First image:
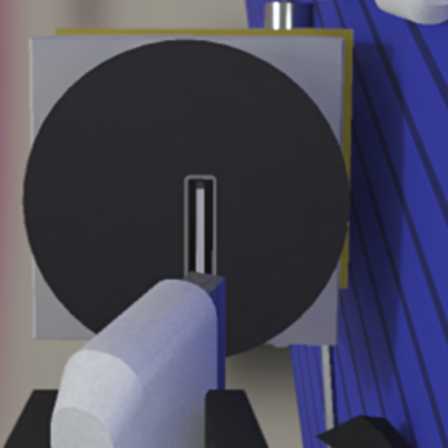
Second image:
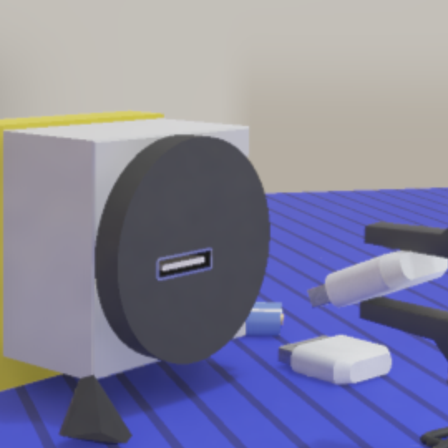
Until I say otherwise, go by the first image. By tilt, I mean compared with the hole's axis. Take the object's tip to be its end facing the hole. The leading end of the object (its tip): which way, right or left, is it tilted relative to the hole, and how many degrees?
Right, 24°
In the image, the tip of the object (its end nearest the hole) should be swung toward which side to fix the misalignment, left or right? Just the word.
left
